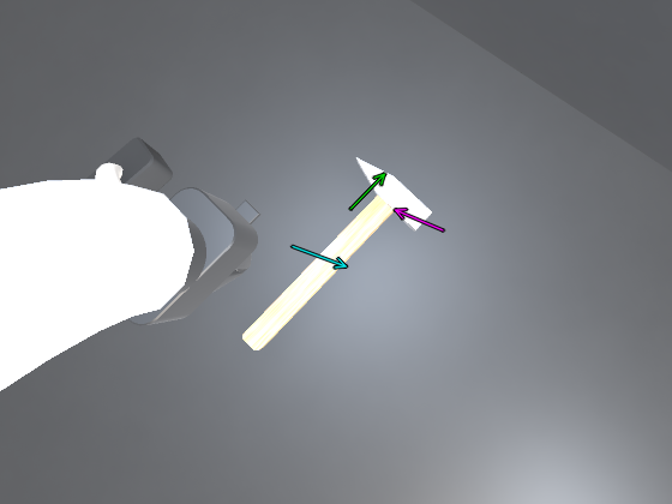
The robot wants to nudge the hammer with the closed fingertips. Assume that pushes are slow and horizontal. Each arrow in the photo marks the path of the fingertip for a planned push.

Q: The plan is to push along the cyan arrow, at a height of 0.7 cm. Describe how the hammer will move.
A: It slides, and turns counterclockwise by about 25° (seen from above).
